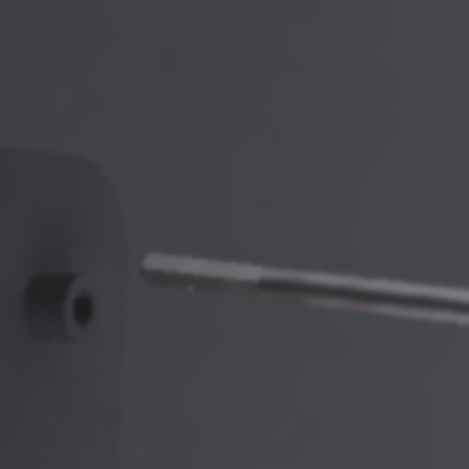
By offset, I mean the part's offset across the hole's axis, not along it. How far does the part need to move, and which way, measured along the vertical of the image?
3.8 mm toward the bottom

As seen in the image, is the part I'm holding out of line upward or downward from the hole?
upward

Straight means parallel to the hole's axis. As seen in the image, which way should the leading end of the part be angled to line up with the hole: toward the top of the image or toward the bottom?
bottom

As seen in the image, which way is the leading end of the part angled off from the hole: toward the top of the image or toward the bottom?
top

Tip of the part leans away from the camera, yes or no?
No

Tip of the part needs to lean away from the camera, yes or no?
Yes

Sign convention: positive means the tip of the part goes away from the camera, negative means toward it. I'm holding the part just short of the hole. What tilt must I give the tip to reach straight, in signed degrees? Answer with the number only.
4.5

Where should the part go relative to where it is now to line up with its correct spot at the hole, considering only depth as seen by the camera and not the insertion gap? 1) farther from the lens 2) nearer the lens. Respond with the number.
1
